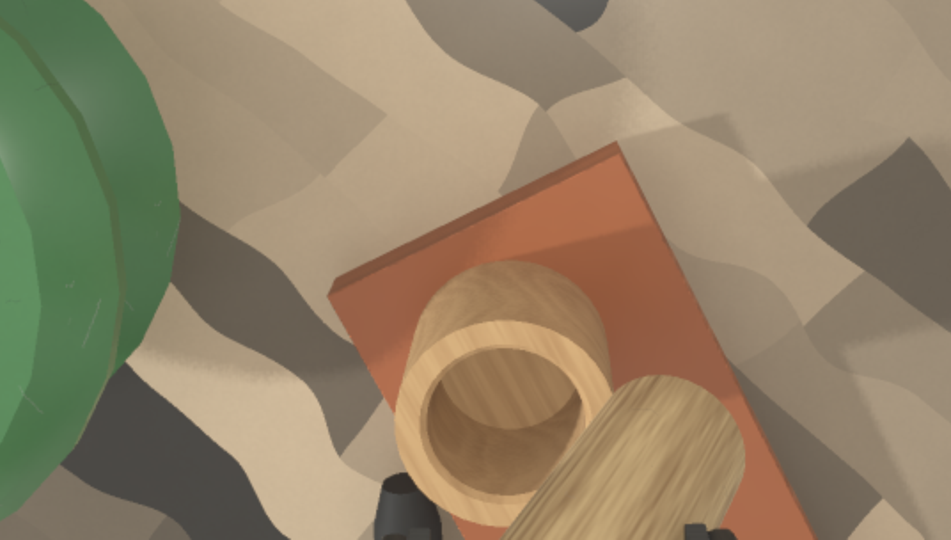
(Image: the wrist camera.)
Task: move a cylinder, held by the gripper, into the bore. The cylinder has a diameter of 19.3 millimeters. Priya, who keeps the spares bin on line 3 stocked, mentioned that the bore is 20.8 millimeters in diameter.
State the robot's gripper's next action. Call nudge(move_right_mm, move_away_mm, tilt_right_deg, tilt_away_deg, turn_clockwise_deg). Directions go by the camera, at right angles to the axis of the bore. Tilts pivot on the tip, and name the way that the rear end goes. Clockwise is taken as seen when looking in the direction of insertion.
nudge(-20.8, -2.0, 22, 1, 0)
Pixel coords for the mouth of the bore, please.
(505, 425)
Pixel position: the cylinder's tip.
(669, 447)
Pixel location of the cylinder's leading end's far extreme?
(673, 517)
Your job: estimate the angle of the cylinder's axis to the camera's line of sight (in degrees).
31°
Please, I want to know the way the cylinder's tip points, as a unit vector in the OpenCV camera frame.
[0.38, -0.21, 0.90]
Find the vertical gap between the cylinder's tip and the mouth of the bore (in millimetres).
5 mm
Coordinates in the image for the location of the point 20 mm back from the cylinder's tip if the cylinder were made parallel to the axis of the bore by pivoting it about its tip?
(687, 532)
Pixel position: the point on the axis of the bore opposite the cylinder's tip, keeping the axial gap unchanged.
(504, 443)
